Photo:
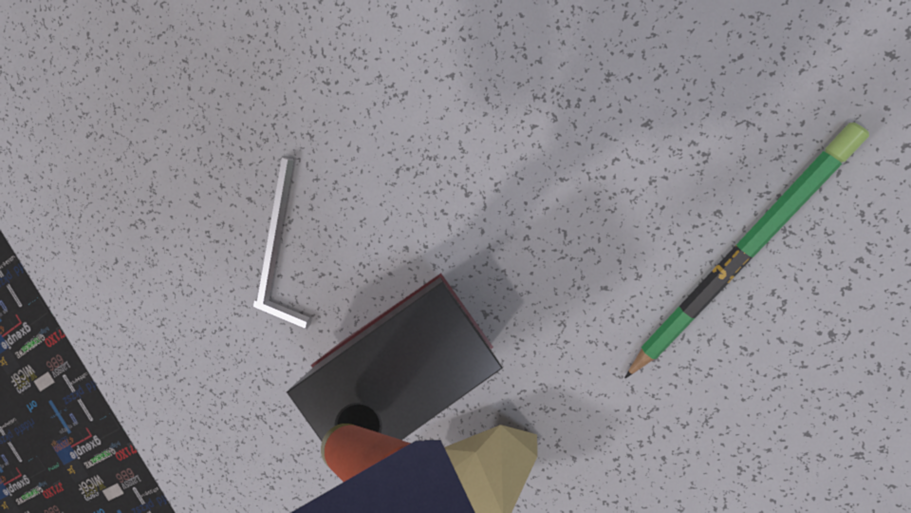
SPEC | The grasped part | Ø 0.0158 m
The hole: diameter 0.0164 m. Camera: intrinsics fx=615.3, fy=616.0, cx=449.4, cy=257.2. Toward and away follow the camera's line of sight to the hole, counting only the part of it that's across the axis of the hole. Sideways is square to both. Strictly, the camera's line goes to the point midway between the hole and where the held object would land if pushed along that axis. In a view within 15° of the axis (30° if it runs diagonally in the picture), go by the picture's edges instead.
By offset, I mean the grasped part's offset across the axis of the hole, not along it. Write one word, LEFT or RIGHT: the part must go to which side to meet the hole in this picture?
RIGHT
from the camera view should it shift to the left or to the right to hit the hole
to the right
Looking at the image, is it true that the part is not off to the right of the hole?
Yes
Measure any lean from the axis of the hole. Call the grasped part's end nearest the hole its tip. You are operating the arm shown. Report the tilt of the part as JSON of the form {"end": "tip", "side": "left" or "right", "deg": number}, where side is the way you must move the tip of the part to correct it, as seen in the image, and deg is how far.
{"end": "tip", "side": "right", "deg": 9}
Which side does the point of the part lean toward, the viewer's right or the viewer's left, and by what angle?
The viewer's left, 9°
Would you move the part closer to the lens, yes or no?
Yes
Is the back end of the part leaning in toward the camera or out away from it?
toward
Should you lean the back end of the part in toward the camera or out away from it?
away
